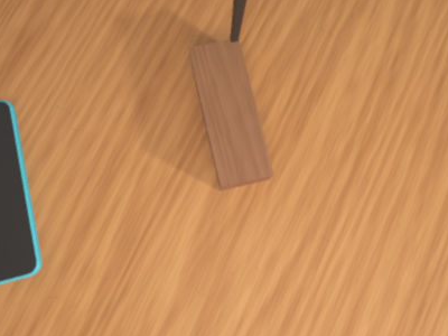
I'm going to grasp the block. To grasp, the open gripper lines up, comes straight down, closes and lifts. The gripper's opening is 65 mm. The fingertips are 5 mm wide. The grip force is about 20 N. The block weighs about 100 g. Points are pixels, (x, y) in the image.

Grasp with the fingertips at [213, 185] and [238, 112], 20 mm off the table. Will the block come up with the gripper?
No
